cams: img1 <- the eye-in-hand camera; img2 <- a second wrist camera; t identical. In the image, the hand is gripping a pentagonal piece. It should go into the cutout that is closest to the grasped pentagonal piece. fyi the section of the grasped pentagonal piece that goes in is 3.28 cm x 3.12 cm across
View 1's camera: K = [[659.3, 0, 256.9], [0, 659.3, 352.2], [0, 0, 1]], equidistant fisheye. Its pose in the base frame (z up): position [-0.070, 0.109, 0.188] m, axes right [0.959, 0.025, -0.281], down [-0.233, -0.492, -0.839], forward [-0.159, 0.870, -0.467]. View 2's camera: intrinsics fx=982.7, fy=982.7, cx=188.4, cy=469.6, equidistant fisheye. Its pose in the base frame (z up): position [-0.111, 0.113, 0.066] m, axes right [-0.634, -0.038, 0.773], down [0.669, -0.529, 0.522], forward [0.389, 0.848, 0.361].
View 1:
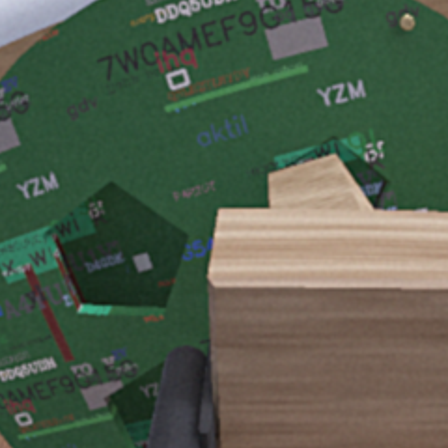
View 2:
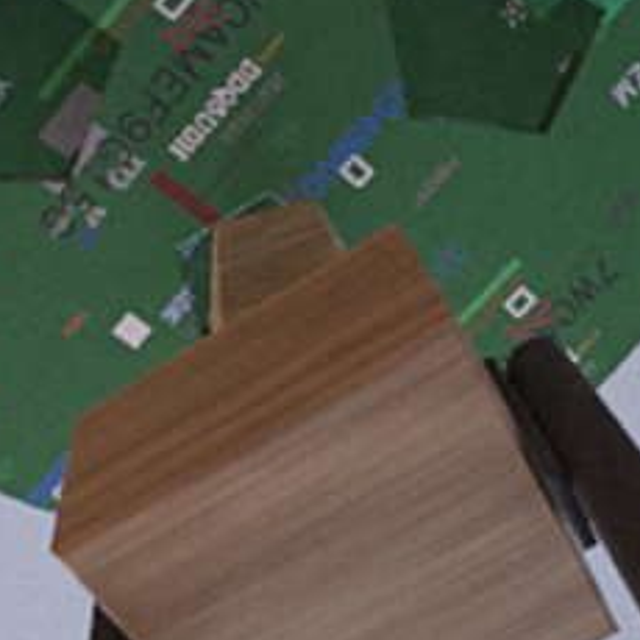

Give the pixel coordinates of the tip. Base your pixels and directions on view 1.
x=315, y=207
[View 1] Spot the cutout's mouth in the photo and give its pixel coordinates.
x=329, y=197
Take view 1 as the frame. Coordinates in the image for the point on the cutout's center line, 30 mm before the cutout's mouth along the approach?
x=338, y=229
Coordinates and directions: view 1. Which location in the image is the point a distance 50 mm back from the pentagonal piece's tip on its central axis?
x=332, y=277
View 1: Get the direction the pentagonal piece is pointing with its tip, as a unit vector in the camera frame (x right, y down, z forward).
[0.00, -0.52, 0.85]
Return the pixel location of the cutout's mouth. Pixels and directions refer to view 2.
x=261, y=279
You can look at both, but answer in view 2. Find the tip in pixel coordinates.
x=281, y=274
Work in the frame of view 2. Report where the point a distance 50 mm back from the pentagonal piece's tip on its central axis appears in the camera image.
x=308, y=384
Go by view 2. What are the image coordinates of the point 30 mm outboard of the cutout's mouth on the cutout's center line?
x=278, y=338
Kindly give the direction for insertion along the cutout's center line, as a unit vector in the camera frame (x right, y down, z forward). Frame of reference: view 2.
[-0.04, -0.53, 0.85]
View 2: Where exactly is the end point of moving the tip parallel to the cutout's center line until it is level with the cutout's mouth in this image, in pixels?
x=277, y=263
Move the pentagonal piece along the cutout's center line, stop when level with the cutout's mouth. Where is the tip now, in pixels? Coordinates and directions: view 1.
x=314, y=200
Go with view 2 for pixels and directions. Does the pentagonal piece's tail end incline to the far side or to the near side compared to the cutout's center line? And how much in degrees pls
Near side, 1°
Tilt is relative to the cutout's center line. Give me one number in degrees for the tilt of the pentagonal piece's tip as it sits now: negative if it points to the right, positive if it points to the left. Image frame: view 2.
-2°
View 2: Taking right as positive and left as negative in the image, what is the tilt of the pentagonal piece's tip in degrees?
2°
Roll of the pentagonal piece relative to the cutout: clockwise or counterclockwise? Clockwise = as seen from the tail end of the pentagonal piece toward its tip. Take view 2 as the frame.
Clockwise
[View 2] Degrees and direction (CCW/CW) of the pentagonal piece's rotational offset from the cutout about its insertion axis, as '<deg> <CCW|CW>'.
16 CW
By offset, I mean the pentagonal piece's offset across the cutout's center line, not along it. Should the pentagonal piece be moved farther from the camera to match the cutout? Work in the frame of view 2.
Yes
